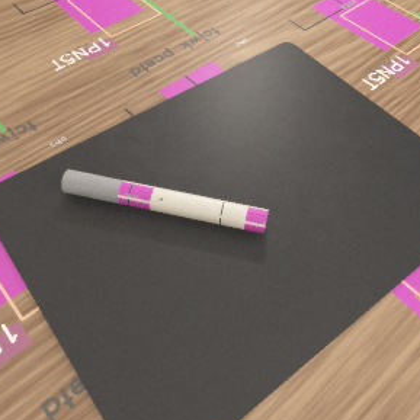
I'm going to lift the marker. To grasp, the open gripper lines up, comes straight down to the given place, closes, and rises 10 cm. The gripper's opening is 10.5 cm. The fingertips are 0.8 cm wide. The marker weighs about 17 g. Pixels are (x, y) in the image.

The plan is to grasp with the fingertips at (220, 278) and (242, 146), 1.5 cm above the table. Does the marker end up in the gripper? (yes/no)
no
